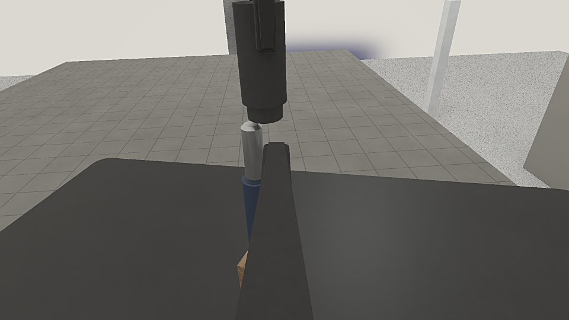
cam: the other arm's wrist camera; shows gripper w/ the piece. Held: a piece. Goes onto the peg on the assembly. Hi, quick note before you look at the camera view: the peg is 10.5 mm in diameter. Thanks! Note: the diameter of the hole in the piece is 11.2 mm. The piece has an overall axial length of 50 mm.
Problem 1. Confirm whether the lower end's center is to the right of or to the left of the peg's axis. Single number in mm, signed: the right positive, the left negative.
+7
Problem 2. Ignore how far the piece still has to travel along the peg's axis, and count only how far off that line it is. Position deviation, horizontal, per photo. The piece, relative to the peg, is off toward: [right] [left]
Right
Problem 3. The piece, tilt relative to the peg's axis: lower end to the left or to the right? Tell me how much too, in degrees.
0°
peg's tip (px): [251, 123]
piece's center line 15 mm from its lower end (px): [263, 86]
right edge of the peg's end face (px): [258, 123]
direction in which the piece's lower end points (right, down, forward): [0.03, 0.87, 0.50]
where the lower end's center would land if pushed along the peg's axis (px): [265, 122]
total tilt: 0°
